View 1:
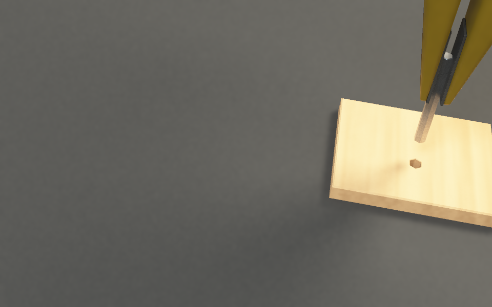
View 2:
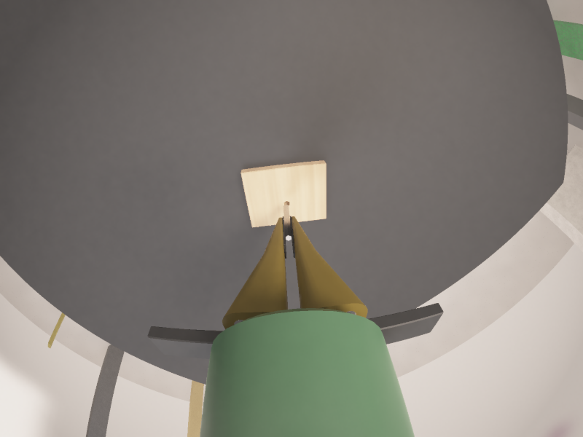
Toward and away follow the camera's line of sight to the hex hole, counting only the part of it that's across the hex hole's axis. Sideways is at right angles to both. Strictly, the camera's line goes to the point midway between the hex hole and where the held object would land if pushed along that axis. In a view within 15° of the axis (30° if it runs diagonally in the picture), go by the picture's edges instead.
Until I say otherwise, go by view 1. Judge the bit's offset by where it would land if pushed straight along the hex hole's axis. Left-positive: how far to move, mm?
-1.9 mm
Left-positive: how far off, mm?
1.9 mm
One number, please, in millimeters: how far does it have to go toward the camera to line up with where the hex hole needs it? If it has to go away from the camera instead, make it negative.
+2.8 mm
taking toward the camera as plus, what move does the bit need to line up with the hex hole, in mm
+2.8 mm
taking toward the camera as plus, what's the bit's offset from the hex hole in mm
-2.8 mm
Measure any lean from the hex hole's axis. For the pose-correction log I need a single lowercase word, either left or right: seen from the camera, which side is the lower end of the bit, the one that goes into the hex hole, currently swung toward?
right
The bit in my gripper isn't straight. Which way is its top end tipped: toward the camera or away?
Away from the camera.
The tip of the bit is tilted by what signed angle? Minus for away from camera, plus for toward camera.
+2.6°
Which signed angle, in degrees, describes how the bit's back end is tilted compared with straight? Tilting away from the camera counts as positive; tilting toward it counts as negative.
+2.6°
